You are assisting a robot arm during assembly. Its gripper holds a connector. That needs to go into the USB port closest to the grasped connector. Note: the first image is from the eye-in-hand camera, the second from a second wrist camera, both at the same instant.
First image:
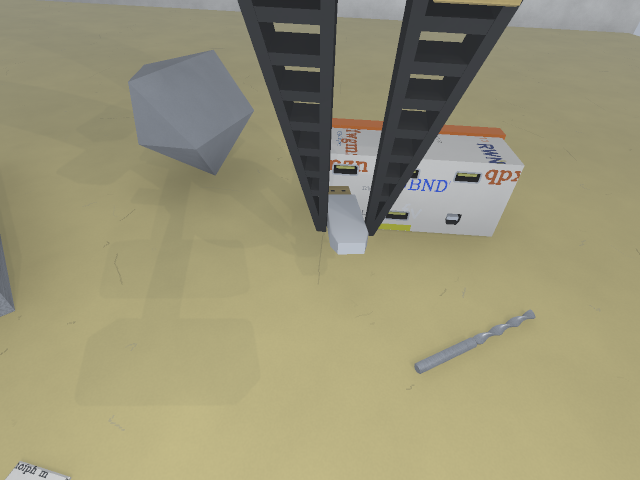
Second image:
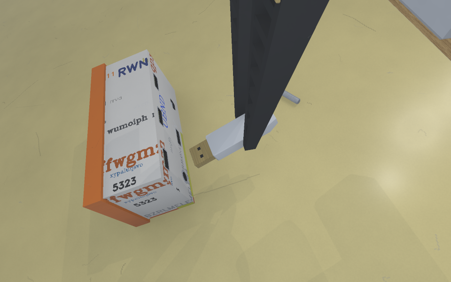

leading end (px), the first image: [336, 189]
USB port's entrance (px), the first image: [345, 169]
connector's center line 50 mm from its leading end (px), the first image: [351, 247]
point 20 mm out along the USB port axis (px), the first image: [345, 189]
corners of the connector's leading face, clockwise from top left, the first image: [324, 185], [348, 185], [348, 193], [324, 193]
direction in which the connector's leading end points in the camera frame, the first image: [-0.07, -0.56, 0.82]
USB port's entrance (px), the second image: [165, 159]
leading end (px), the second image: [193, 158]
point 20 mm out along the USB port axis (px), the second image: [198, 147]
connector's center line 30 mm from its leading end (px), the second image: [239, 132]
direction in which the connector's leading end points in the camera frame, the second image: [-0.86, 0.49, 0.12]
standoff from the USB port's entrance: 15 mm
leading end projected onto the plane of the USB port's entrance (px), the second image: [169, 167]
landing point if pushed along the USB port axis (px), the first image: [337, 174]
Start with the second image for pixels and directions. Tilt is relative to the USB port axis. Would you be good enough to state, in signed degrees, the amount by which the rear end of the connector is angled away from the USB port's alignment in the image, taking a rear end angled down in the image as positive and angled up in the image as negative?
-10°
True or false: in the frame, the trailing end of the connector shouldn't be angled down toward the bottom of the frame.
False
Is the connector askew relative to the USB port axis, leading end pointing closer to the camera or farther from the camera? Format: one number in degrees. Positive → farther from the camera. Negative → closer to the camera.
+1
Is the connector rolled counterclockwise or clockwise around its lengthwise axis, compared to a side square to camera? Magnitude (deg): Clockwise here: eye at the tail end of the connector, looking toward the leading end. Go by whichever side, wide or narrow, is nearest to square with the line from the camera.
clockwise, 34°
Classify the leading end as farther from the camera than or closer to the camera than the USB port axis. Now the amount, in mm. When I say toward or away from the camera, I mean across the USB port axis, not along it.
farther, 1 mm
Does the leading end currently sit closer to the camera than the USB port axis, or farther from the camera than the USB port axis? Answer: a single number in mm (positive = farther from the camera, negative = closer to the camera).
+1
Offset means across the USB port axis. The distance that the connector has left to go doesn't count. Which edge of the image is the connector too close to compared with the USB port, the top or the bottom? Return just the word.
bottom
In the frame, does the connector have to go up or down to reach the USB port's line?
It has to go up in the frame.
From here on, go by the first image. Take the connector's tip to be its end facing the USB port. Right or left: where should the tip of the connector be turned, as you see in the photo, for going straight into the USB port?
right
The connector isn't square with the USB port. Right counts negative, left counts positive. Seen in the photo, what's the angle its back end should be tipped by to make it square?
8°
